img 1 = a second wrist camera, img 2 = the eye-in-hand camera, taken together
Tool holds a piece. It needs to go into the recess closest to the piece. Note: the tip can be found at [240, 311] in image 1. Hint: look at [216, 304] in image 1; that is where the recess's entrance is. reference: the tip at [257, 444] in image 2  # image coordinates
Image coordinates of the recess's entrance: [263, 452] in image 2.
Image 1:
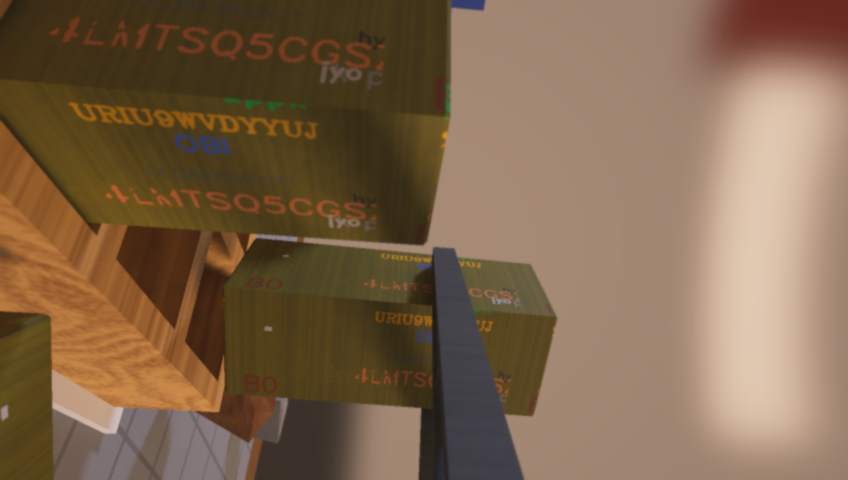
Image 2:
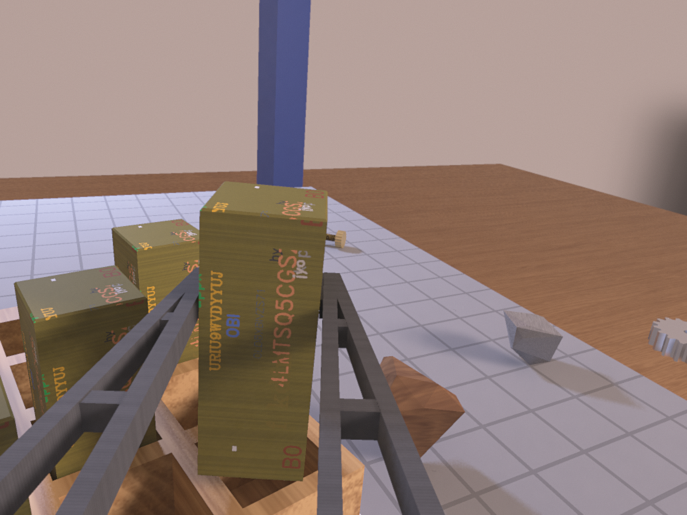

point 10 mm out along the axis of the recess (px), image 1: [256, 307]
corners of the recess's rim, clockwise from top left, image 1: [215, 221], [240, 277], [217, 381], [184, 341]
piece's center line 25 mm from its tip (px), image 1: [341, 319]
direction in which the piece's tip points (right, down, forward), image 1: [-0.99, -0.10, -0.08]
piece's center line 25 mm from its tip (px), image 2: [261, 370]
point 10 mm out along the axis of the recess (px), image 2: [263, 425]
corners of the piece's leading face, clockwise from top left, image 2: [219, 412], [305, 418], [300, 481], [200, 475]
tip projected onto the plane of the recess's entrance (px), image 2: [256, 463]
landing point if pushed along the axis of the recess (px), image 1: [210, 309]
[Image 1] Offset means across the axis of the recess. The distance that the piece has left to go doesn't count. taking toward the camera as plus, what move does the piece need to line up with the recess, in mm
-4.7 mm
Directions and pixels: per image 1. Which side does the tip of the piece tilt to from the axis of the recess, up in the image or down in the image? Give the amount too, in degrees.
1.5 degrees up
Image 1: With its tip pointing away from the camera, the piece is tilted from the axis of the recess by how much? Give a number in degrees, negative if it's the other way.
-1.0
